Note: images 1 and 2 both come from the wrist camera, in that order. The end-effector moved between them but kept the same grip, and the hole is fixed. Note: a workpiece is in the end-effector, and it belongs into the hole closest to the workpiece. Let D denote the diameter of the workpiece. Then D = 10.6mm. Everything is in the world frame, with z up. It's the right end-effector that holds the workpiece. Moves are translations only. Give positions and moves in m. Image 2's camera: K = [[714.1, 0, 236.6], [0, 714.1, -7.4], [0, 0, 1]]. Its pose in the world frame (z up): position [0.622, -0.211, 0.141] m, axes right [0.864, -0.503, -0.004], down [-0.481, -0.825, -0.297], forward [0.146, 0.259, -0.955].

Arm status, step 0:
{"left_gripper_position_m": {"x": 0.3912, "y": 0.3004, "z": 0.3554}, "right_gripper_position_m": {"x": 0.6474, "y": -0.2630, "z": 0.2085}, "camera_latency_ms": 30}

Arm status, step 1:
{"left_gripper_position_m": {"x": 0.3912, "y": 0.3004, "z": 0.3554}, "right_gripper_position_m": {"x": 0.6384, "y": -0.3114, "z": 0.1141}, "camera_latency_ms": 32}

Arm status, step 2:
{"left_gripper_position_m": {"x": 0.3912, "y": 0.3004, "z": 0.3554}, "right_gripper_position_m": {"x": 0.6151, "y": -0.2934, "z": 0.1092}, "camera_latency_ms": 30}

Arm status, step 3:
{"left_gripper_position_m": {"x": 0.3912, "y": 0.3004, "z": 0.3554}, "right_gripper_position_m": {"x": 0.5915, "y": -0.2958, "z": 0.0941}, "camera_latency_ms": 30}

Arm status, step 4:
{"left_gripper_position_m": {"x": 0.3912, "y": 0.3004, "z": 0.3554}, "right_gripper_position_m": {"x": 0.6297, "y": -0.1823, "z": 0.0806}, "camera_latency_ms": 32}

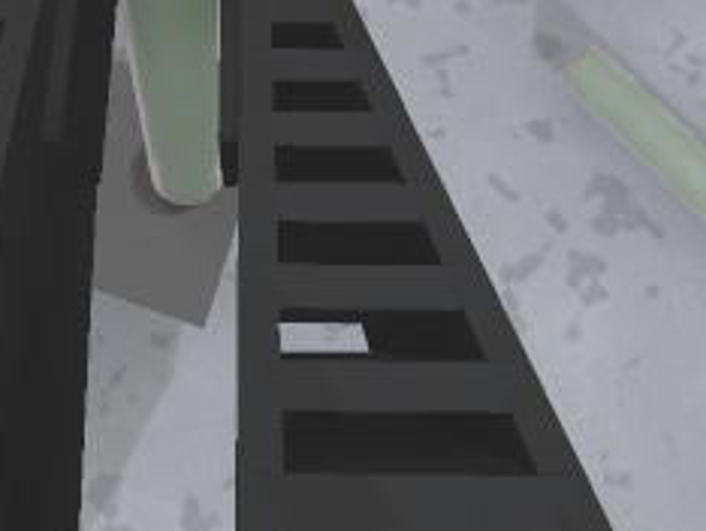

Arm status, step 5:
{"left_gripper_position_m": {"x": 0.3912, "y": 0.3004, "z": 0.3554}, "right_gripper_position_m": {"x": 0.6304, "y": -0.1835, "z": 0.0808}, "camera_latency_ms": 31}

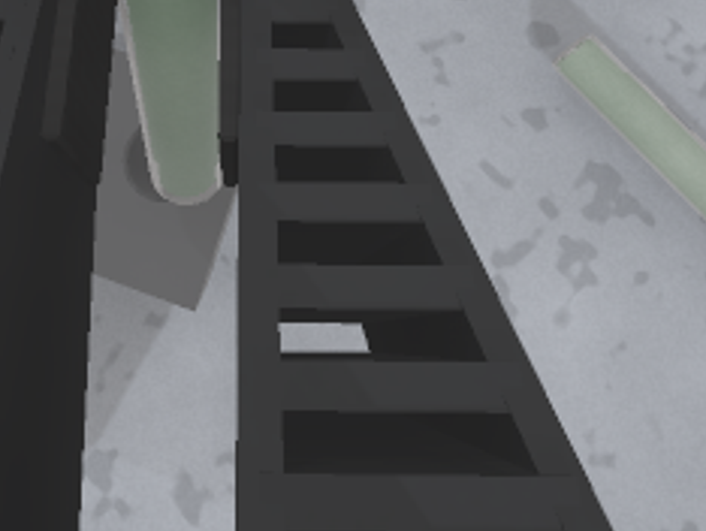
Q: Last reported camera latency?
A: 31 ms
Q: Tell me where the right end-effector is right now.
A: {"x": 0.6304, "y": -0.1835, "z": 0.0808}
